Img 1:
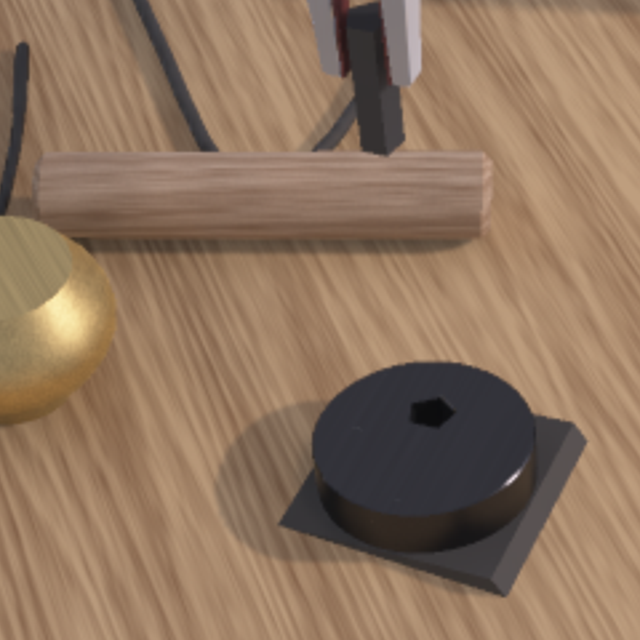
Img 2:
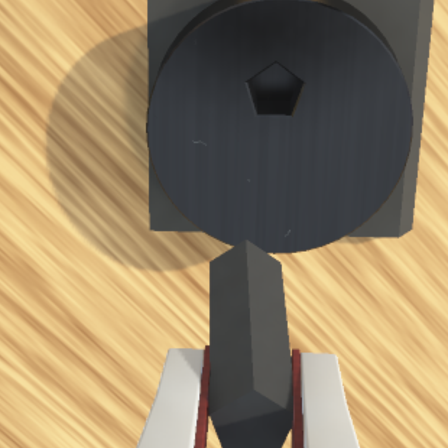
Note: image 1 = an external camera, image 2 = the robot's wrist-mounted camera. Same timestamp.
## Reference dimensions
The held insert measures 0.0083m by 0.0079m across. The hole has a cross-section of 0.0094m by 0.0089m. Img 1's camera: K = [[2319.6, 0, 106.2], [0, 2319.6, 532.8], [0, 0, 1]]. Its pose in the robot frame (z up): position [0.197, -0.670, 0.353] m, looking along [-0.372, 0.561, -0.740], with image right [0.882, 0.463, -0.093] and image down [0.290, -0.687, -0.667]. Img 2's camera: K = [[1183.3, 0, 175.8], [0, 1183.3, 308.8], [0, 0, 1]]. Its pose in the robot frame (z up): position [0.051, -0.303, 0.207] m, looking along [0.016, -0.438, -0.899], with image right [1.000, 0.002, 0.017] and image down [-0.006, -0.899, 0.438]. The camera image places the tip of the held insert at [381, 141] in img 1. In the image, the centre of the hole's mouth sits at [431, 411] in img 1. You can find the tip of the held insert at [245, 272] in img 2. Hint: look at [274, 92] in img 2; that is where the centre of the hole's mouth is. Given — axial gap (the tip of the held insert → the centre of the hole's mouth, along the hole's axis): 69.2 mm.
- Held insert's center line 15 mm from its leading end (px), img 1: [374, 79]
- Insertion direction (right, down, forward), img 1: [0.17, 0.69, 0.70]
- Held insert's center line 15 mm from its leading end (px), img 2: [248, 343]
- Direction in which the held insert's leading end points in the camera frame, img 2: [0.03, -0.53, 0.85]
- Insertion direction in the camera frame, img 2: [0.07, -0.44, 0.90]
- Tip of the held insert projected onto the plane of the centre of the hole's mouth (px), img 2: [253, 104]
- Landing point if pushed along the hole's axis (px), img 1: [411, 414]
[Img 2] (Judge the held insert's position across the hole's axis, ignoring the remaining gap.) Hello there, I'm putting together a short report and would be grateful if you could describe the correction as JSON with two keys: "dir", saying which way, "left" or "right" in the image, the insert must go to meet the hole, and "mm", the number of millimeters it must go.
{"dir": "right", "mm": 4}
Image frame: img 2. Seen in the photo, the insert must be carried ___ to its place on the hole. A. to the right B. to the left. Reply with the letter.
A
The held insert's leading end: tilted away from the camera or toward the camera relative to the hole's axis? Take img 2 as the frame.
Toward
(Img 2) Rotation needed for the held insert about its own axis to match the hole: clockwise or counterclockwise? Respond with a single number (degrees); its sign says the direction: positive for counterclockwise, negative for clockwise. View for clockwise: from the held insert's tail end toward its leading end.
0.0
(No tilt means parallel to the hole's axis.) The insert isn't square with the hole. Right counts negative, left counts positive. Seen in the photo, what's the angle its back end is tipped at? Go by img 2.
-2.7°
